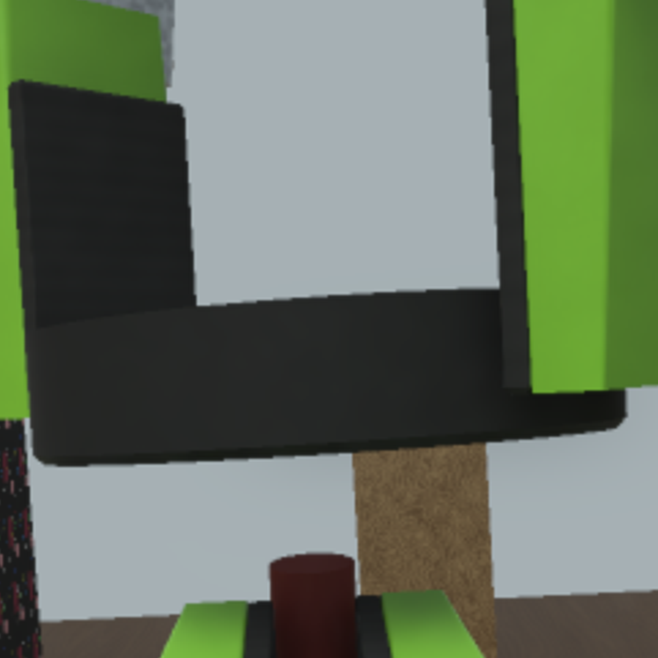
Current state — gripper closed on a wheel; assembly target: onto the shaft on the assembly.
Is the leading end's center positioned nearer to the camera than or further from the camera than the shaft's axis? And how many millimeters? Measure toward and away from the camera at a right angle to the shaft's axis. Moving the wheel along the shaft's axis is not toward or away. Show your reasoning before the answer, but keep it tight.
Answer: Leading end at (327, 444), shaft at (311, 562)
Gap along the axis ≈ 9.3 mm
Pushed straight on, it lands at (333, 552)
Its miss has a component of 9.1 px further from the camera
Scale that way ≈ 2.75 px/mm
Offset = 9.1 / 2.75 = 3.3 mm
Final answer: further, 3.3 mm

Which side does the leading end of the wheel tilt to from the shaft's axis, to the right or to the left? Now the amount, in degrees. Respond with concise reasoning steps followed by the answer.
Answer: Leading end at (327, 444)
10 mm back along its center line: (319, 325)
If it were straight, that would be at (320, 325)
The difference has a component of 0.9 px to the left
At about 12.0 px/mm, that's 0.9 / 12.0 = 0.1 mm
Its back end leans asin(0.1 / 10) = 1° that way, so its leading end points to the right
Final answer: right, 1°

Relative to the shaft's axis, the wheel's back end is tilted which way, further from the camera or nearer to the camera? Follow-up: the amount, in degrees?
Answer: further, 7°
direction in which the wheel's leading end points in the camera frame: [0.07, 1.00, 0.04]
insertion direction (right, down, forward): [0.06, 0.99, 0.16]
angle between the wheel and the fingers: 1°
